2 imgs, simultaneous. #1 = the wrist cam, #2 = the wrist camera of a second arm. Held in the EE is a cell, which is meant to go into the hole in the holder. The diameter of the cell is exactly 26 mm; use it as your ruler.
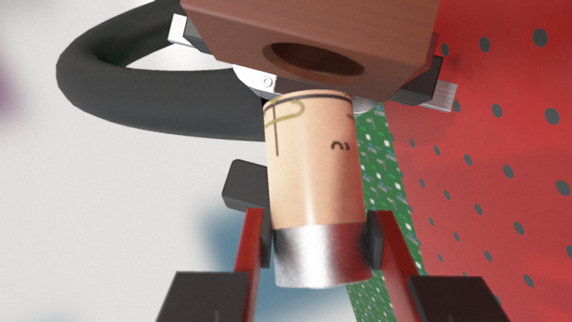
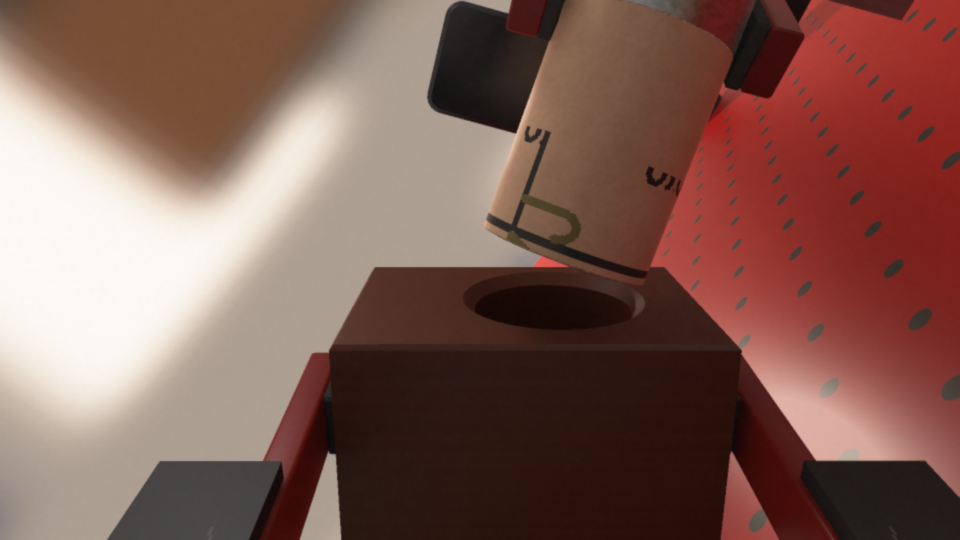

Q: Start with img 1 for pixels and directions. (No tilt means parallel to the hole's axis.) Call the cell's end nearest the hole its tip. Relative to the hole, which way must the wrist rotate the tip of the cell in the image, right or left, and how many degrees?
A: Right, 19 degrees
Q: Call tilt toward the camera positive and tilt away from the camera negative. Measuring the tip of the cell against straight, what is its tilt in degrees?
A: -8°
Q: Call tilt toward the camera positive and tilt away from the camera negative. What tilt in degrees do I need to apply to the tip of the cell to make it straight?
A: +8°
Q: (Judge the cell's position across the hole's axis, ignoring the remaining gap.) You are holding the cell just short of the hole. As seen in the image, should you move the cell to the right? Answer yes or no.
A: No
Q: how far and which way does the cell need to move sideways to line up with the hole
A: 0.6 mm left
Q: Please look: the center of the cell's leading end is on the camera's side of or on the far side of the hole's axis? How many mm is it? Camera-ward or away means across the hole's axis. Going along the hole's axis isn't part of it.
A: far side, 7.8 mm
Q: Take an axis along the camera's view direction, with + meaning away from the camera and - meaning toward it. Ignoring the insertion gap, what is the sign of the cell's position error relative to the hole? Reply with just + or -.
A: +
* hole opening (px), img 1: (315, 66)
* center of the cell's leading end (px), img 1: (307, 104)
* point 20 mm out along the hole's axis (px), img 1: (296, 135)
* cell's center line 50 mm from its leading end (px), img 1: (324, 281)
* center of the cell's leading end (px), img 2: (561, 255)
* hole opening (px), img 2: (552, 297)
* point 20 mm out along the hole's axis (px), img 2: (556, 179)
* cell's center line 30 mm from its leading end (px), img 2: (632, 67)
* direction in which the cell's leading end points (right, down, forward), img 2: [-0.33, 0.93, 0.14]
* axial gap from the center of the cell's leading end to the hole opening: 9.4 mm
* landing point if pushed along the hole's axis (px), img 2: (560, 313)
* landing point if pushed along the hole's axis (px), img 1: (315, 74)
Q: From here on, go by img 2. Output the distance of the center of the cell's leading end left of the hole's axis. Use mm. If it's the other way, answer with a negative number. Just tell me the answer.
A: -1.3
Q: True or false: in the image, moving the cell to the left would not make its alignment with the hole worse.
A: True
